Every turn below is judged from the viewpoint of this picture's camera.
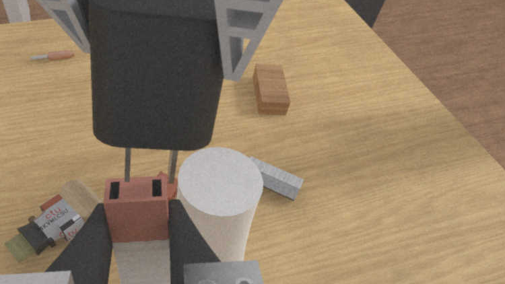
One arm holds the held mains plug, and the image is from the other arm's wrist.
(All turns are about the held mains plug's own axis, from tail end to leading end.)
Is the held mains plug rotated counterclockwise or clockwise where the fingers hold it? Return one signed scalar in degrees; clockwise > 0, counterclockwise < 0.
-29
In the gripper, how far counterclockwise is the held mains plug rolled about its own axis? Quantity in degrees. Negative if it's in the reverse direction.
29
